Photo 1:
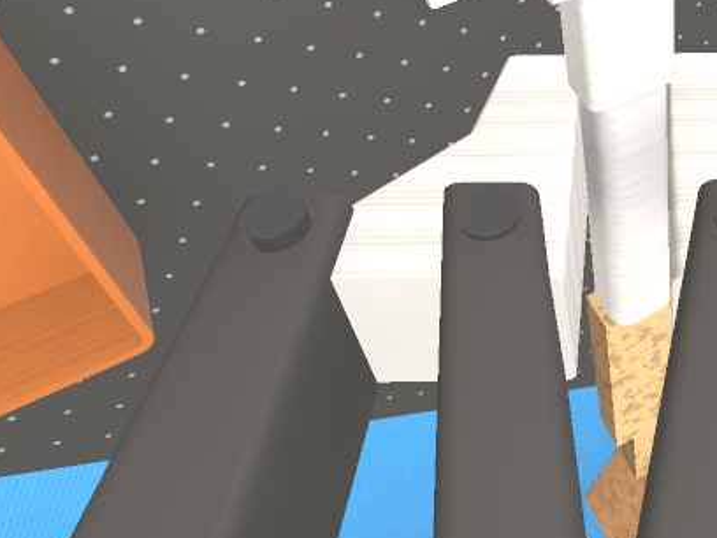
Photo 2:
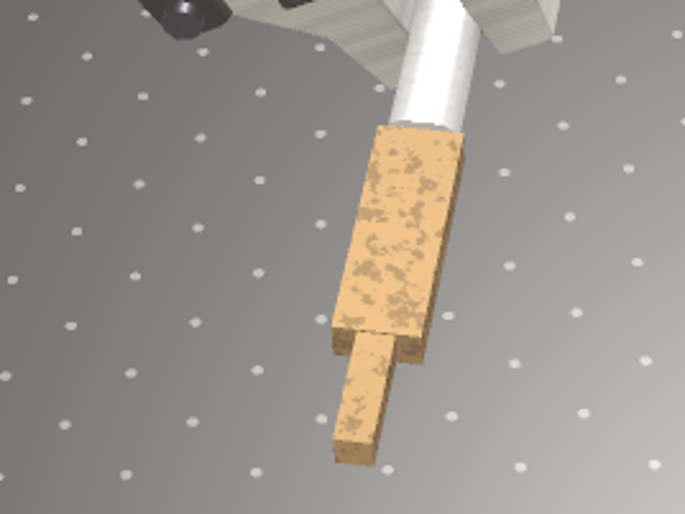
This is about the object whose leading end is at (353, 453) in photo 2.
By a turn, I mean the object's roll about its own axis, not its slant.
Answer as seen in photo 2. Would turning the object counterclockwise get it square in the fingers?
yes
